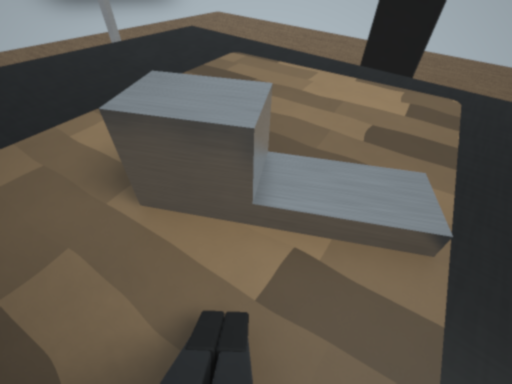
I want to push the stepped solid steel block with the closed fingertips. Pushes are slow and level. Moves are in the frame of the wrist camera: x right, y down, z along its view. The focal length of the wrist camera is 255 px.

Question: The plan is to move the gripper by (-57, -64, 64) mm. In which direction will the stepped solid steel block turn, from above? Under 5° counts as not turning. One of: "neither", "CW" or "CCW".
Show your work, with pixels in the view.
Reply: The push goes from (224, 328) to (145, 168).
In the view, it goes mostly up.
The center of mass is at (243, 162). Projected to the push's height, it's at (243, 182).
The push's line passes left of the center of mass.
Pushing up, left of the center of mass, turns it clockwise.
Answer: CW
